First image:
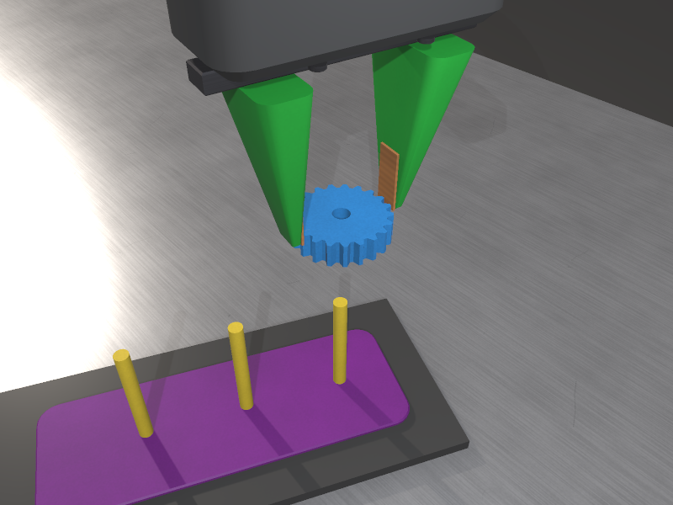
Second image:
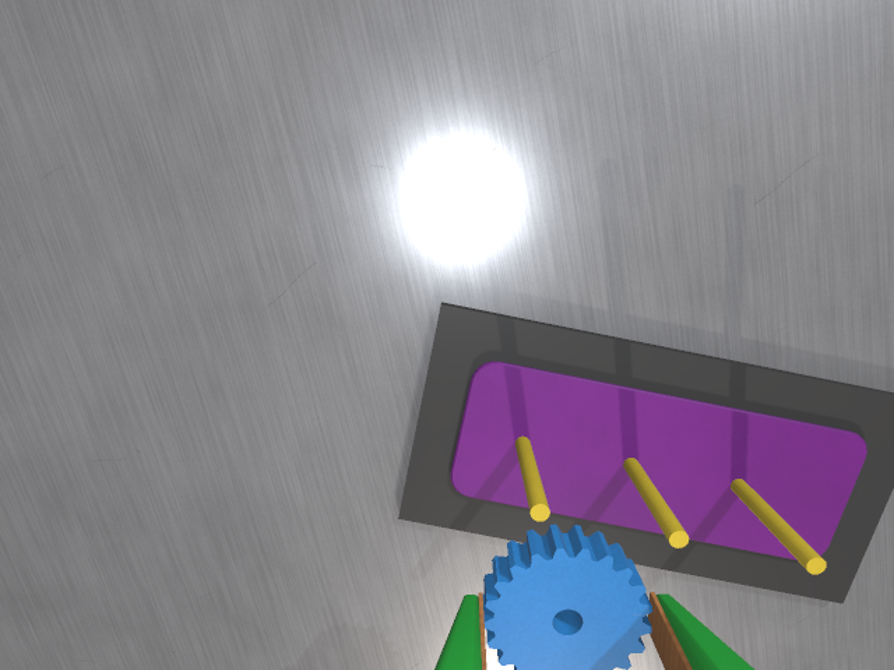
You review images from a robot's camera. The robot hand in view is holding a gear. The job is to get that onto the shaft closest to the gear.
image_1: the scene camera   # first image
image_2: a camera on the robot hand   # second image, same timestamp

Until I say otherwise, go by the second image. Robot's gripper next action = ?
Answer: It's lined up and straight, so slide it straight on.
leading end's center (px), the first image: (341,233)
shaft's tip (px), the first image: (340,302)
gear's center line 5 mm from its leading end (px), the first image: (341,222)
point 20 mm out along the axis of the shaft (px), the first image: (340,262)
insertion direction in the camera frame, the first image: [0.00, 0.76, 0.65]
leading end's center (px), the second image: (560,594)
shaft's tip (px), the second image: (540,512)
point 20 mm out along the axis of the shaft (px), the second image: (551,557)
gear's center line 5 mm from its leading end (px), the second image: (564,610)
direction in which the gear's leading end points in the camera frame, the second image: [0.03, -0.23, 0.97]
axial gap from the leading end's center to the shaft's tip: 33.3 mm
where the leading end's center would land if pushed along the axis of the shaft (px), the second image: (540,512)
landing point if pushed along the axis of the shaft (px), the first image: (340,302)
